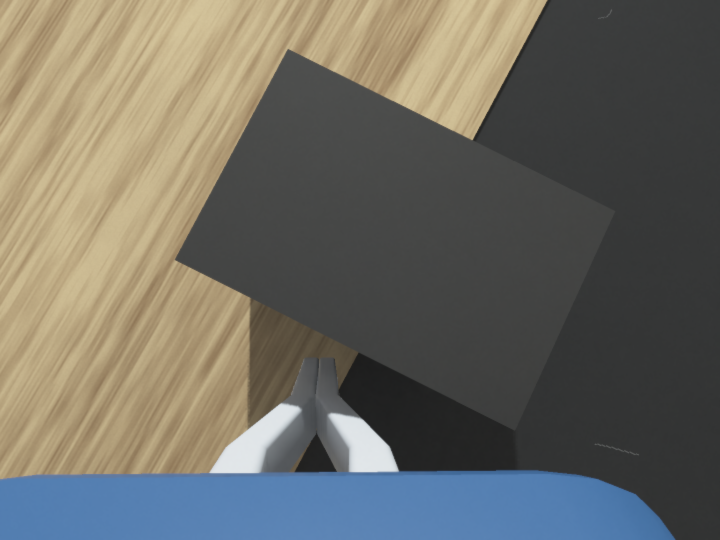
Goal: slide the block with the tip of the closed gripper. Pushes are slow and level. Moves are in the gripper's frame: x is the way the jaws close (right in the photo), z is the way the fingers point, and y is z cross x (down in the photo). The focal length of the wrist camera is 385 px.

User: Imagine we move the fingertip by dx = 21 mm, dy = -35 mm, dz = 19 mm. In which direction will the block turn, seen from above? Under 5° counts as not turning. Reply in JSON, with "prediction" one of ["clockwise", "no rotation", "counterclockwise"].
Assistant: {"prediction": "no rotation"}

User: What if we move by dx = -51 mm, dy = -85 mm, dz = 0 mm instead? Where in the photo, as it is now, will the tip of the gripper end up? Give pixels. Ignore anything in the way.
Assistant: (83, 83)

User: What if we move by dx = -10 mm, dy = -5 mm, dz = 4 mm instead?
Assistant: (291, 356)

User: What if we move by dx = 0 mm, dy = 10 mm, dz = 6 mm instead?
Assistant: (322, 388)
